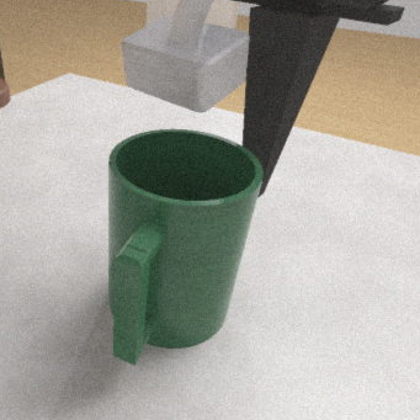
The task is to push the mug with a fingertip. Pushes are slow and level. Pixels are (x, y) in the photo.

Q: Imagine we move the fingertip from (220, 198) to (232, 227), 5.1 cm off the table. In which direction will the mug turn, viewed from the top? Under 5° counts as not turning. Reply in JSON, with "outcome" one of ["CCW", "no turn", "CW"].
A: {"outcome": "CW"}
